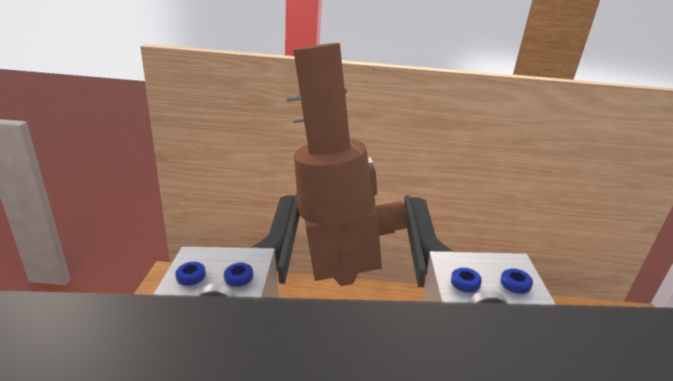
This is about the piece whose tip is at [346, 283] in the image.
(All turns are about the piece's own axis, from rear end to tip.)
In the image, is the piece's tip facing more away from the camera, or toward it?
away
